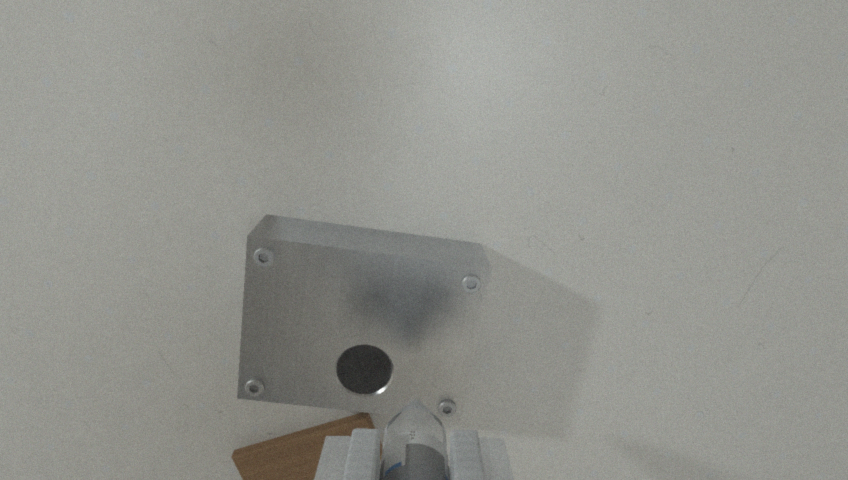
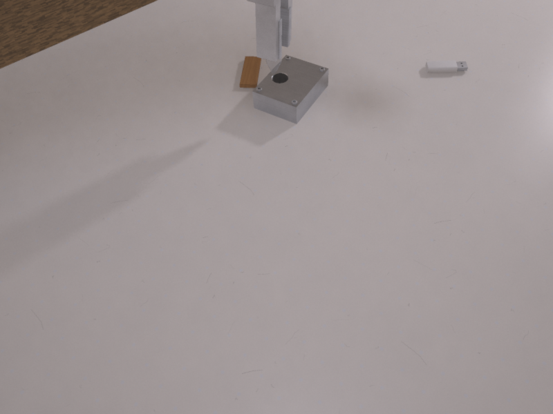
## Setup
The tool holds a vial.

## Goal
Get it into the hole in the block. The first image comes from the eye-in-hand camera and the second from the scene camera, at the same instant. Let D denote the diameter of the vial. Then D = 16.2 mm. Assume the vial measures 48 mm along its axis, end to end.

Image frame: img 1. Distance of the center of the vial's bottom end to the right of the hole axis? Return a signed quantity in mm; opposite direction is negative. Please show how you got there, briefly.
Tip at (415, 405), hole at (364, 371)
Gap along the axis ≈ 18.7 mm
Pushed straight in, it lands at (413, 370)
Its miss has a component of 49.7 px to the right
Scale that way ≈ 3.15 px/mm
Offset = 49.7 / 3.15 = 15.8 mm
=> 15.8
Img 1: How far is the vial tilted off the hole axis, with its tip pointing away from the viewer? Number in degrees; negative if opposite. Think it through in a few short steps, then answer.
Tip at (415, 405)
20 mm back along its center line: (414, 449)
If it were straight, that would be at (417, 452)
The difference has a component of 2.9 px toward the viewer
At about 3.33 px/mm, that's 2.9 / 3.33 = 0.9 mm
Its back end leans asin(0.9 / 20) = 3° that way, so its tip points away from the viewer
=> 3
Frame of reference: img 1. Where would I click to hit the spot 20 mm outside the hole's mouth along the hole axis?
(359, 409)
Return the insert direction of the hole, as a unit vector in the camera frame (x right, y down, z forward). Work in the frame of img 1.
[-0.04, -0.30, 0.95]
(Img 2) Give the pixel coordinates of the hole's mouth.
(280, 77)
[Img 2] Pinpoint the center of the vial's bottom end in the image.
(273, 72)
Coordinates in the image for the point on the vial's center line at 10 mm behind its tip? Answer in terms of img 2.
(273, 64)
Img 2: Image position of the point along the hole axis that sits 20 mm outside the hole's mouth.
(279, 62)
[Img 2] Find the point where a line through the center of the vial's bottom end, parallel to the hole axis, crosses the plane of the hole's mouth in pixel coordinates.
(274, 86)
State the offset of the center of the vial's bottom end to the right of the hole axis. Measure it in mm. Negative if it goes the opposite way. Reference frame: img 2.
-6.7
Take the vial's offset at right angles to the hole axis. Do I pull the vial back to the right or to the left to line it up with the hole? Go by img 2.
right
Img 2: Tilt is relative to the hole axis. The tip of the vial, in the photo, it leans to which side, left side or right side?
left
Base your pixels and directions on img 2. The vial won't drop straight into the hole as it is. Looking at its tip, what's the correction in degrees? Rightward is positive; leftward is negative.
+3°
